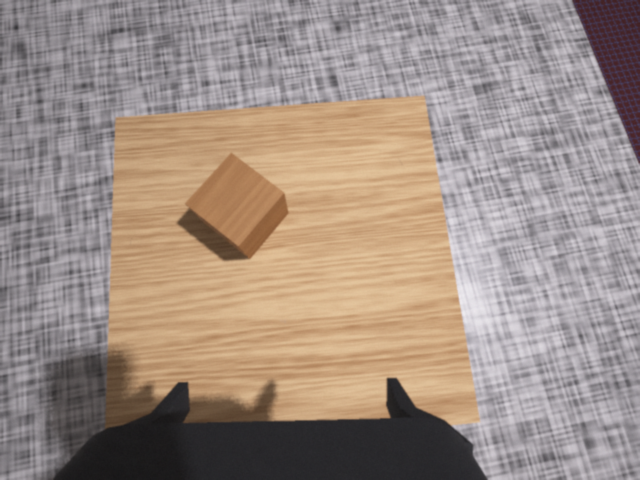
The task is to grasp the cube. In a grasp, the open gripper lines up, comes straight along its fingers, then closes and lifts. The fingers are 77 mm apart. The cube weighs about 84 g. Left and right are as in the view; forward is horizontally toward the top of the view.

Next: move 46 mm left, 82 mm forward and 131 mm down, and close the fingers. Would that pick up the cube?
No

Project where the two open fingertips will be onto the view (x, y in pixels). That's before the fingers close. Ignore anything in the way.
(190, 253) and (291, 252)
